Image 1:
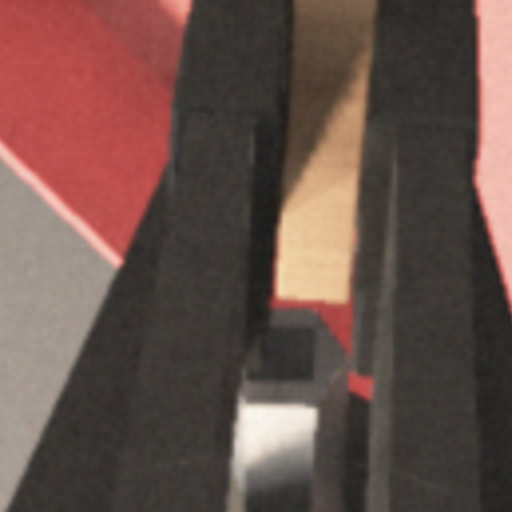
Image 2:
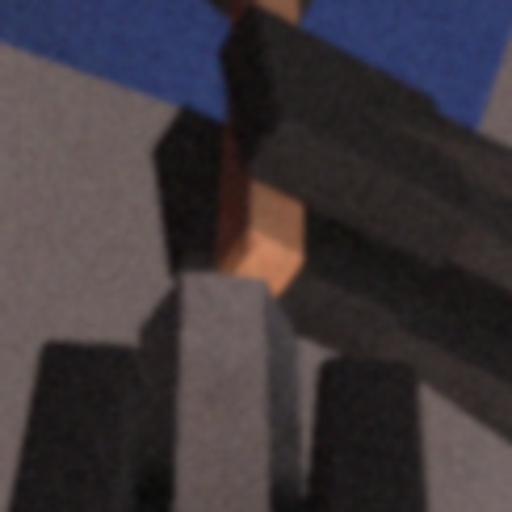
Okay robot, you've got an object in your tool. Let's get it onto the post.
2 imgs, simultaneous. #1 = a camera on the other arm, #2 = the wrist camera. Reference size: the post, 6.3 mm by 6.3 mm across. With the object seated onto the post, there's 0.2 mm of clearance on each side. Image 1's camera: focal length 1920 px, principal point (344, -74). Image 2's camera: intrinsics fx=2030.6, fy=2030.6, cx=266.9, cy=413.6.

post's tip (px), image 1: (314, 279)
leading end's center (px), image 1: (280, 353)
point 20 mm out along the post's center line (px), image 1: (304, 410)
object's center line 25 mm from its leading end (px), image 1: (277, 503)
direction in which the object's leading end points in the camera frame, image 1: [0.03, -0.77, -0.64]
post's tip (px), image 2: (259, 273)
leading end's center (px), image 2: (218, 330)
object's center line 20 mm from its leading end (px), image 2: (217, 471)
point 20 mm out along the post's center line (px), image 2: (257, 386)
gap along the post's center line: 19.3 mm
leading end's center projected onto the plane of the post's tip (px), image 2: (223, 224)
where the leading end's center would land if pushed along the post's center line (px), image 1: (288, 226)
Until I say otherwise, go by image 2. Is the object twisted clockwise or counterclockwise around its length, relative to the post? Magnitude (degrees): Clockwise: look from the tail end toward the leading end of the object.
clockwise, 3°
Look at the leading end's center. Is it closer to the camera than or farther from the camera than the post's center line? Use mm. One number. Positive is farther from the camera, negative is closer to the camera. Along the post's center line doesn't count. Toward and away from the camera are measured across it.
-5.2
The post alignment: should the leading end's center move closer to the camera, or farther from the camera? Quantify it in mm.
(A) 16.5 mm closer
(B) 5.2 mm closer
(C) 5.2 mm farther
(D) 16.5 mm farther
C
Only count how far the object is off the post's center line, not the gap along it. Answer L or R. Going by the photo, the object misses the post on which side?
L
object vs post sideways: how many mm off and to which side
3.5 mm, left
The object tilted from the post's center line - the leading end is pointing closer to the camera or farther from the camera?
closer
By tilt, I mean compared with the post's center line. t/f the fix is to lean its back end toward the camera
true
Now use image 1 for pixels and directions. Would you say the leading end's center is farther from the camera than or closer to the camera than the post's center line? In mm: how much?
farther, 5.7 mm
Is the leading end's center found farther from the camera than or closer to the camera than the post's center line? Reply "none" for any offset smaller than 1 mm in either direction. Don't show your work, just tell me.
farther
